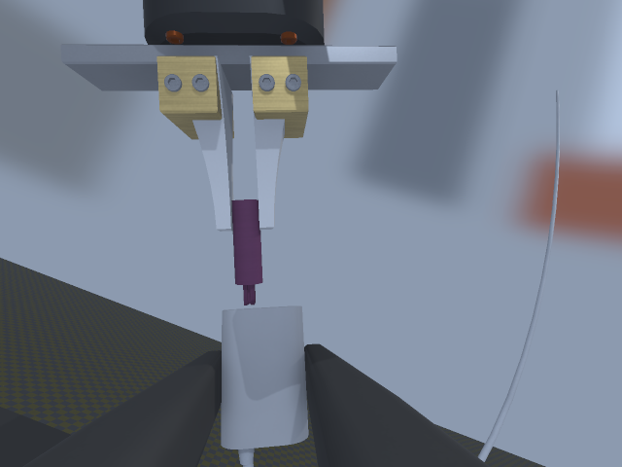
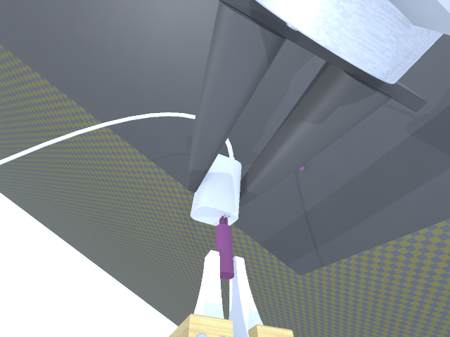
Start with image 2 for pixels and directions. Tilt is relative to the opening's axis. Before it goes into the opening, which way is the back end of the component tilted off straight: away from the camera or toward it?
The back end is tilted 15° toward the camera.
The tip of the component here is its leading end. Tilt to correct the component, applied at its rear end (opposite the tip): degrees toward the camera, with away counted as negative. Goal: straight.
-15°
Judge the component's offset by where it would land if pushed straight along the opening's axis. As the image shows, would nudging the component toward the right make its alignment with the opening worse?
No
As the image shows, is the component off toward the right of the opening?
No
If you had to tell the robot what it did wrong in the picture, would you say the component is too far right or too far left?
I'd say it's too far left.
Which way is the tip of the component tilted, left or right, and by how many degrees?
Left, 6 degrees
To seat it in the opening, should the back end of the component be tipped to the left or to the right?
left
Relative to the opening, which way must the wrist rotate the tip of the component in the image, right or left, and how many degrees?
Right, 6 degrees
